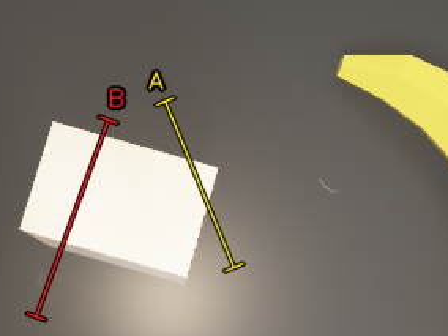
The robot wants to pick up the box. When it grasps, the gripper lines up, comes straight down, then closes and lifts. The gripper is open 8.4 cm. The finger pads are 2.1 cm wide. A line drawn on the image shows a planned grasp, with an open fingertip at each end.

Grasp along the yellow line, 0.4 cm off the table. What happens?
It slips out as the fingers close.
